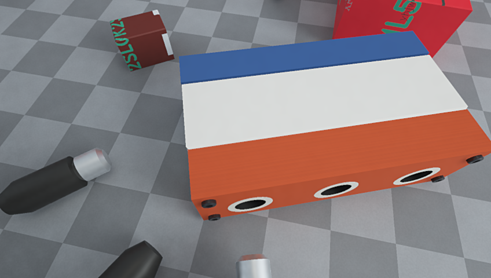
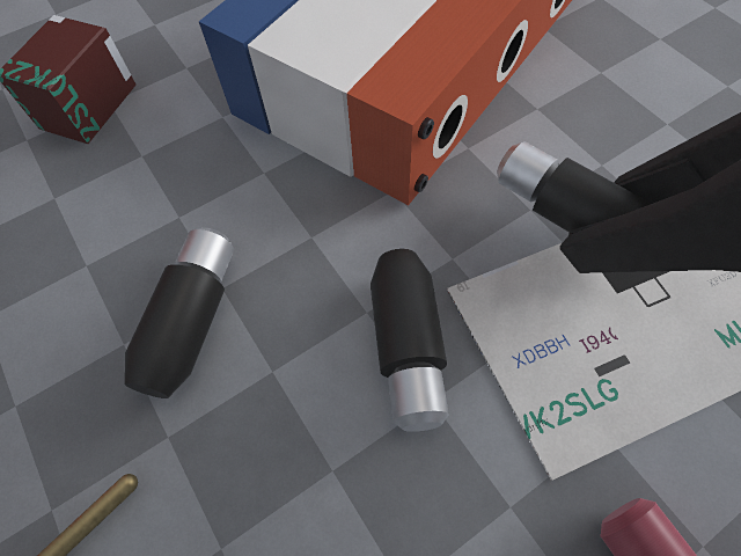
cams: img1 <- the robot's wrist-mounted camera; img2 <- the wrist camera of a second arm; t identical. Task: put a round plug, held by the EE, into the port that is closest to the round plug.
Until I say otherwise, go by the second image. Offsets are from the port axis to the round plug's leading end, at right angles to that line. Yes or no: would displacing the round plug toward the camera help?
No
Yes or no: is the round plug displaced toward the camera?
Yes
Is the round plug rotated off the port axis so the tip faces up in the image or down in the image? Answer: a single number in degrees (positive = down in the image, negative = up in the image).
-4
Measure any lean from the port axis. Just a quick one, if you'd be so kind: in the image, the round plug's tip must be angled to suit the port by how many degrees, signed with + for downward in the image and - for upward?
+4°
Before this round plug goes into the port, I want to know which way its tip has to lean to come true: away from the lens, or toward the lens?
Toward the lens
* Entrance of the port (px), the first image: (250, 204)
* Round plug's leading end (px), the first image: (252, 255)
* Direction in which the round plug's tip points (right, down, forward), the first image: [-0.08, -0.87, 0.48]
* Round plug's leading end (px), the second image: (506, 159)
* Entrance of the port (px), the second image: (450, 127)
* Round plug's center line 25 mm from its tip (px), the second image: (587, 205)
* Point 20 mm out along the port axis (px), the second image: (511, 156)
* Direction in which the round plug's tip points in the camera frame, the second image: [-0.77, -0.56, 0.32]
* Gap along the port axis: 19.7 mm
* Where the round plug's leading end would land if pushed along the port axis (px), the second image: (445, 130)
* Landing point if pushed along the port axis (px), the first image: (243, 205)
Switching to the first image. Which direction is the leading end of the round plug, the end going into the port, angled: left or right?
right
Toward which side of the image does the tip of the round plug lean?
Right
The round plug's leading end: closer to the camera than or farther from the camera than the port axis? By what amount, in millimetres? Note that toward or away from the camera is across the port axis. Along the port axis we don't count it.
Closer, 1.7 mm
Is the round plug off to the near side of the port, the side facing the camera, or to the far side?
near
